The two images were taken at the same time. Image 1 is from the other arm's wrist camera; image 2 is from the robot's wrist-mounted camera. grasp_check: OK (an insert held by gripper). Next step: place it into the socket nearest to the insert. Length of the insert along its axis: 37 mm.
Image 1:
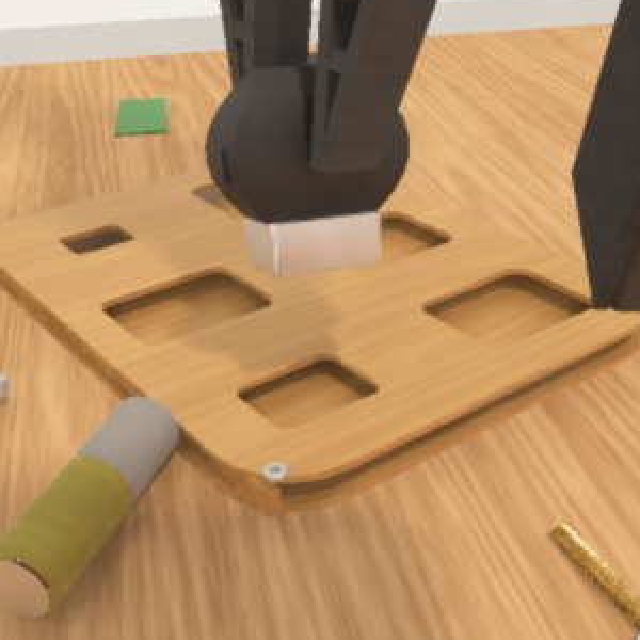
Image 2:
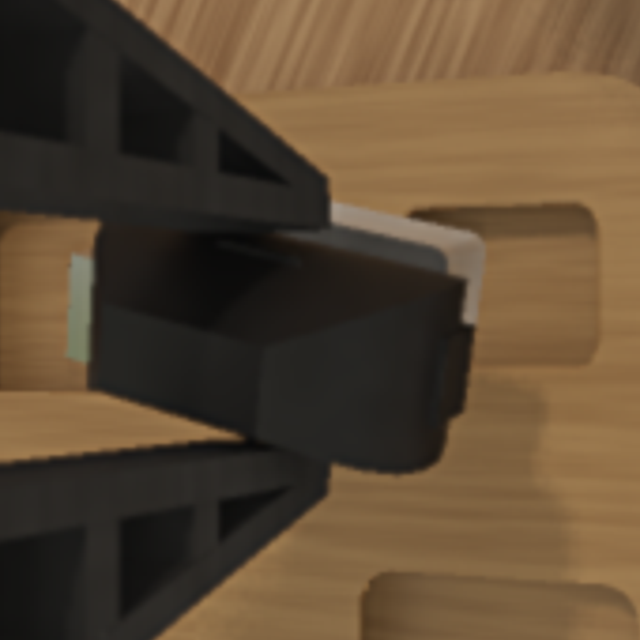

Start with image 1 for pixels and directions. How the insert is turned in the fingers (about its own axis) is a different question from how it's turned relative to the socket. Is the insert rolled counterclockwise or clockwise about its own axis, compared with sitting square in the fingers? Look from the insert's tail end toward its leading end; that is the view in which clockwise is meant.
Clockwise
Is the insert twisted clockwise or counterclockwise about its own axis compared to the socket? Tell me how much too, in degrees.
Clockwise, 12.9°
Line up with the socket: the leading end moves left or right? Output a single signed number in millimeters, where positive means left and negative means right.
2.3
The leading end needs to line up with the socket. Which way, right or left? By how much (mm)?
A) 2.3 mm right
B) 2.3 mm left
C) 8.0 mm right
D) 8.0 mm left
B
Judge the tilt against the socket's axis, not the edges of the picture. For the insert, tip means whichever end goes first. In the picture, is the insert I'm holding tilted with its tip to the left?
No
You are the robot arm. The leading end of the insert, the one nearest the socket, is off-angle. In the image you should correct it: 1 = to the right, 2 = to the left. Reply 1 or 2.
2
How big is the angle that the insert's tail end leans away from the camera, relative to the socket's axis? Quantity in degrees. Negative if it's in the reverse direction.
13.6
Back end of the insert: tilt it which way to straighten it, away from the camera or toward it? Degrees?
Toward the camera, 13.6°
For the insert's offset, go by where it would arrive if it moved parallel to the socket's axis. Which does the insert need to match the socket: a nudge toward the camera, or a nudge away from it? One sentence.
It needs a nudge toward the camera.
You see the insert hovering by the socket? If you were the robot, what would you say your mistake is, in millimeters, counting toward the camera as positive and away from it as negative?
-3.3 mm
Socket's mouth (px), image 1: [307, 388]
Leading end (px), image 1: [314, 264]
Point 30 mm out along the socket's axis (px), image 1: [302, 259]
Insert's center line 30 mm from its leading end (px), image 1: [304, 106]
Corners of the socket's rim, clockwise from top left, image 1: [230, 389], [328, 350], [385, 387], [284, 431]
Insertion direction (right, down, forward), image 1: [0.01, 0.81, 0.59]
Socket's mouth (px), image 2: [493, 286]
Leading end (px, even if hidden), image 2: [384, 290]
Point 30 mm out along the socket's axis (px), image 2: [408, 276]
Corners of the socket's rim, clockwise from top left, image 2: [396, 208], [596, 202], [596, 368], [396, 366]
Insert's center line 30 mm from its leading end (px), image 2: [225, 351]
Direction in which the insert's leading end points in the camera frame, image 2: [0.43, -0.21, 0.88]
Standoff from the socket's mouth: 27.2 mm
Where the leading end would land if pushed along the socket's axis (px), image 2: [465, 297]
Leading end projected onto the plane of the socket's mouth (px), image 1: [318, 380]
